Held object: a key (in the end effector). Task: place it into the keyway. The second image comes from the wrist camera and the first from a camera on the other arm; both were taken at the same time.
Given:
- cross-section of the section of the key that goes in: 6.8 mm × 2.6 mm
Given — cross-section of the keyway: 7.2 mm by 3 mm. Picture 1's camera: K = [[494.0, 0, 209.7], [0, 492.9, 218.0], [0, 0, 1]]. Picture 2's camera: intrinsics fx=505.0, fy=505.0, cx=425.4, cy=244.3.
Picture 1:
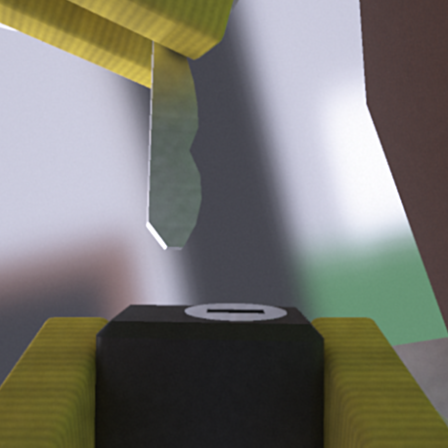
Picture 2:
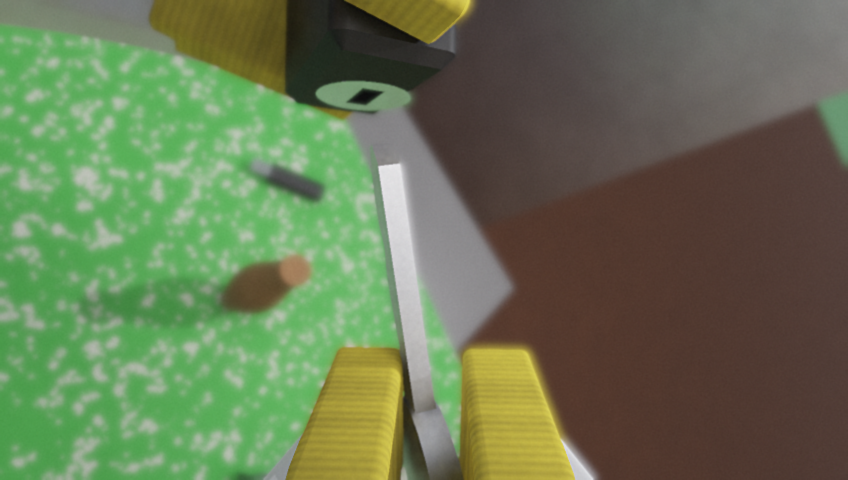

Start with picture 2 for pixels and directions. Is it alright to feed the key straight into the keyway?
No. Swing the key's back end 9° left and 3° to the near side, pivoting on its tip. Roll it 12° clockwise, as seen from its back end. Move the key 2.2 mm left and 7.5 mm to the far side. Then guide it straight in.
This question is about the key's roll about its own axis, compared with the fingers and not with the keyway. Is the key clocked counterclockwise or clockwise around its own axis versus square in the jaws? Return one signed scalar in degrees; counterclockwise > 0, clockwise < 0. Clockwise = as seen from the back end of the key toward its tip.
-16
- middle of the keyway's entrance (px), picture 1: (235,311)
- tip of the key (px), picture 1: (173,248)
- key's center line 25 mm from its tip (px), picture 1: (177,65)
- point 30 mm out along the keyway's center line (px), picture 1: (237,75)
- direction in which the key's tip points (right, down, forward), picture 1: [-0.01, 0.98, -0.19]
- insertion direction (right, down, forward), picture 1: [-0.01, 1.00, -0.02]
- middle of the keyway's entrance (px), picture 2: (364,96)
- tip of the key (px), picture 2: (380,144)
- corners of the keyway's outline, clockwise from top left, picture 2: (345,102), (362,87), (384,91), (365,105)
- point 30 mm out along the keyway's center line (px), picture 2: (360,318)
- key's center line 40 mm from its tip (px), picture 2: (428,462)
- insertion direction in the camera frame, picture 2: [0.01, -1.00, 0.01]
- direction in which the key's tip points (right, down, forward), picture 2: [-0.14, -0.99, -0.06]
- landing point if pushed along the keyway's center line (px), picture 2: (381,79)
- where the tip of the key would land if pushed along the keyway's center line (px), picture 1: (173,311)
